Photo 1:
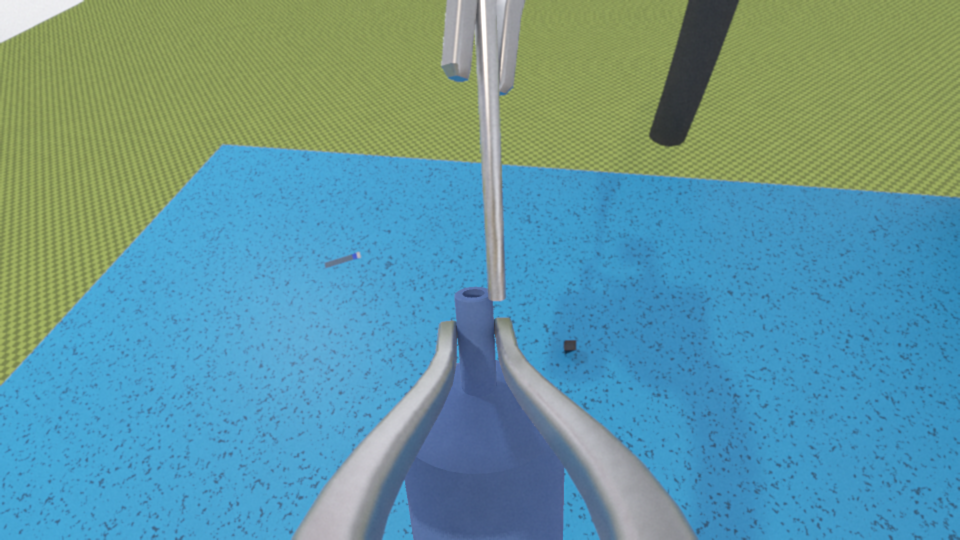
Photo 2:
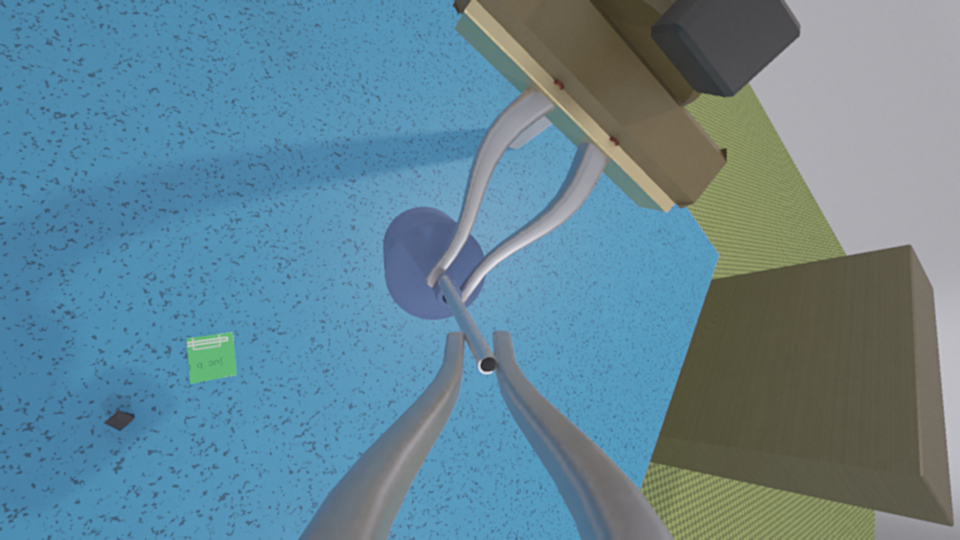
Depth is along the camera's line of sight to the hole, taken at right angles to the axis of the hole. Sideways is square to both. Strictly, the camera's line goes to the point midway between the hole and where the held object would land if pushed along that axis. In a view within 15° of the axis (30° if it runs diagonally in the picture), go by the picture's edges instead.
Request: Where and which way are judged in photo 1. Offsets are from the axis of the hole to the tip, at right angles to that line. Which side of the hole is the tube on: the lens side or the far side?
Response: the lens side

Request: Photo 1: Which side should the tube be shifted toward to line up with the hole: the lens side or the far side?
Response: the far side

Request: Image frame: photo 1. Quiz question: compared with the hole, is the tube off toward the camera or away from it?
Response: Toward it

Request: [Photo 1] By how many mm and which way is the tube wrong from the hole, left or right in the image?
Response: 6.6 mm right

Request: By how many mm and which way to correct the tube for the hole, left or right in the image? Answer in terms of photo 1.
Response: 6.6 mm left

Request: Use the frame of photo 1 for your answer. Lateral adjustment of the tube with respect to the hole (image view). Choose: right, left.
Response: Left
